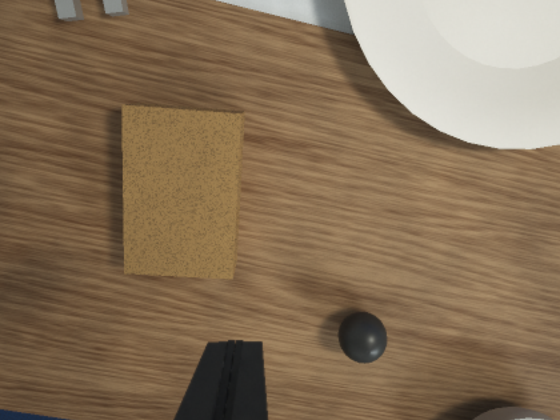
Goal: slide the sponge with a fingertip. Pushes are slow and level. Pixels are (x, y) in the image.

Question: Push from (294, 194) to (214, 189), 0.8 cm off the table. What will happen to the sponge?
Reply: It slides along with almost no turn.
